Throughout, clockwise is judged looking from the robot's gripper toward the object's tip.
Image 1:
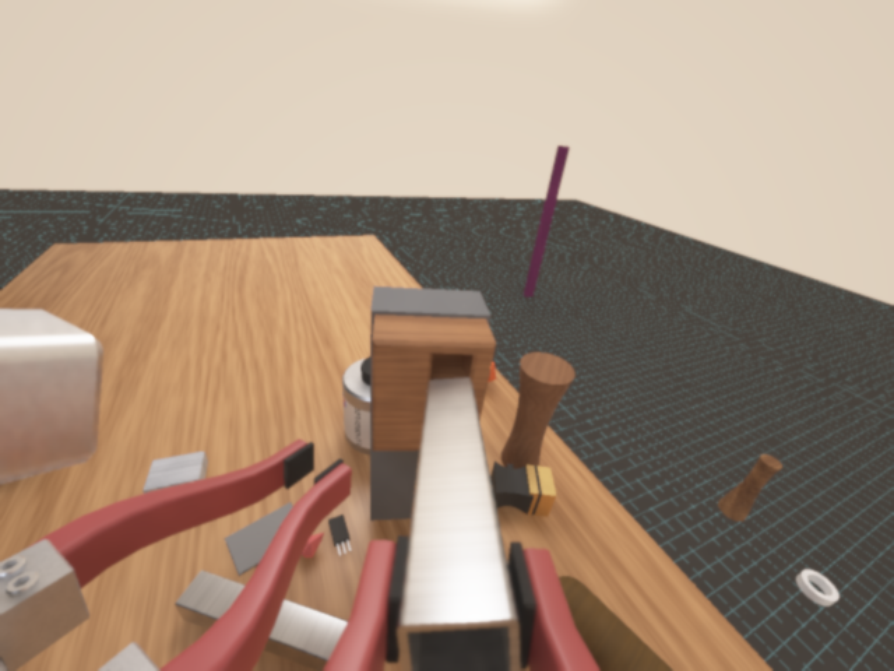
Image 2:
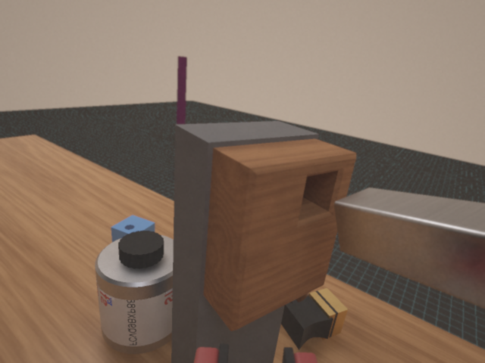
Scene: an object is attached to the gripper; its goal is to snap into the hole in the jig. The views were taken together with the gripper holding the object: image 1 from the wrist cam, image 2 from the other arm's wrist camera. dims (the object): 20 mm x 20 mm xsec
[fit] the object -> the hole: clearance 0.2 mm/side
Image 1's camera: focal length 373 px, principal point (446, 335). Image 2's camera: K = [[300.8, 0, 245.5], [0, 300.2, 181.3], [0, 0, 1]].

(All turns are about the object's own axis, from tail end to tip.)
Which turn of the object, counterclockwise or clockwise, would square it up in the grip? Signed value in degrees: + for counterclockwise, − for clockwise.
-7.8

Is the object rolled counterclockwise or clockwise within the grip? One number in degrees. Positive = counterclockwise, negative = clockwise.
7.8
